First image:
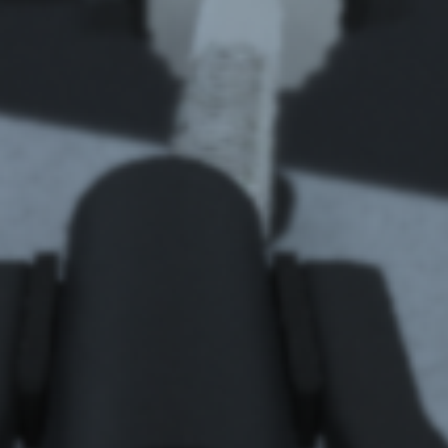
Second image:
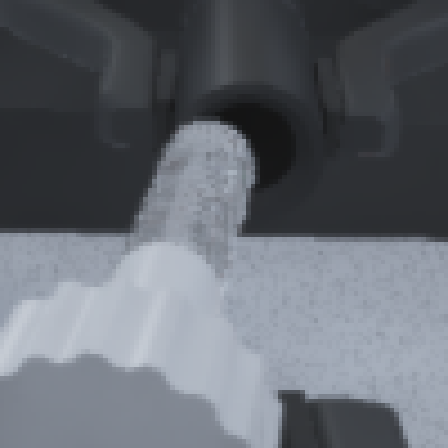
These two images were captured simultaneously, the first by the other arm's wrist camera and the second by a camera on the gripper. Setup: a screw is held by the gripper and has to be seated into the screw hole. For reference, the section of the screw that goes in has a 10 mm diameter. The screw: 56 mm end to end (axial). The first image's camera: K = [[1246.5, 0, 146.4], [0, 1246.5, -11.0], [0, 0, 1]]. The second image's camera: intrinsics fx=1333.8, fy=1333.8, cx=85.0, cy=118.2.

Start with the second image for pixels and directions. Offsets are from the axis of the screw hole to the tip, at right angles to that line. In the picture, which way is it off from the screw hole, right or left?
left

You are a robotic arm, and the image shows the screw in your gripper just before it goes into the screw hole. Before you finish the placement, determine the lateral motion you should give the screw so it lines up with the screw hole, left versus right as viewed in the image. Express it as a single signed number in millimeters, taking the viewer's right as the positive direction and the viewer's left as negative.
+4 mm

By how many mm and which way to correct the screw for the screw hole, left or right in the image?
4 mm right

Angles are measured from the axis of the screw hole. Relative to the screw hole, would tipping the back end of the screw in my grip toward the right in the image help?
Yes
